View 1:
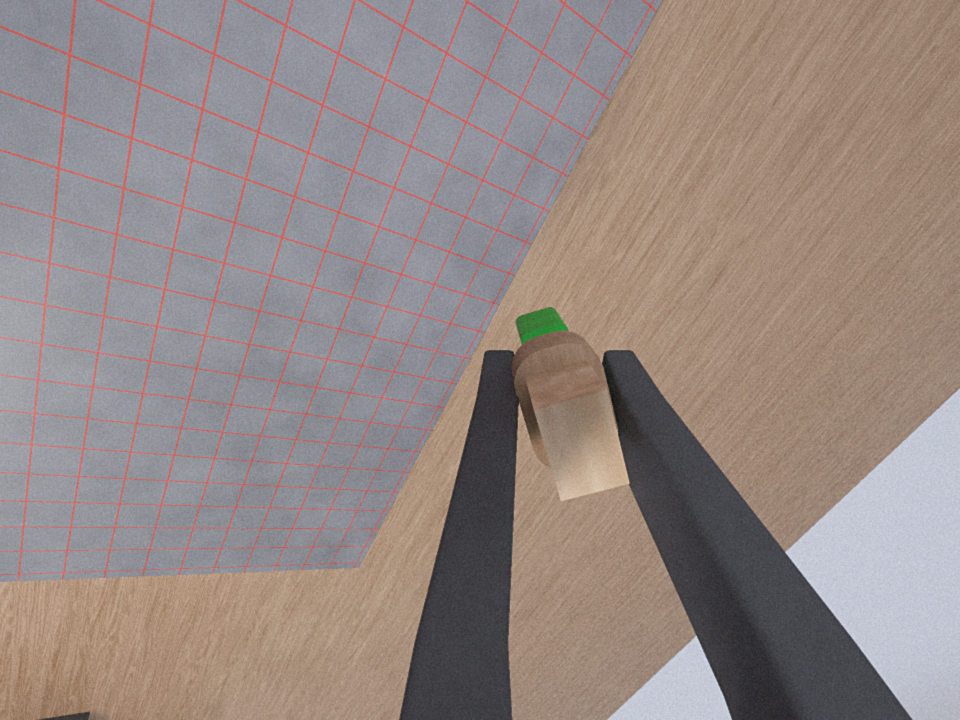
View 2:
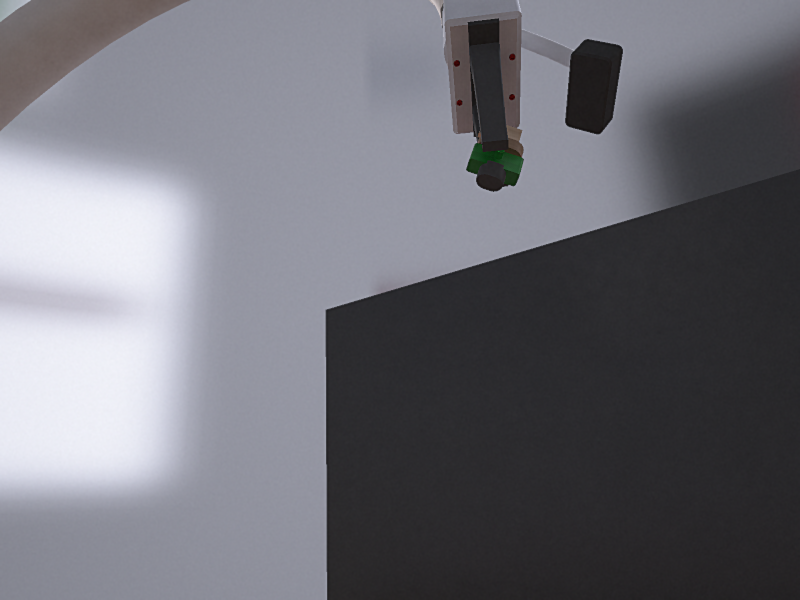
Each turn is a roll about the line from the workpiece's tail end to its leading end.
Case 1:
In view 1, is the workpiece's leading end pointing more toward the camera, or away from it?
away
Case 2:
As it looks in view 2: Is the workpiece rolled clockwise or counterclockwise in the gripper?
clockwise
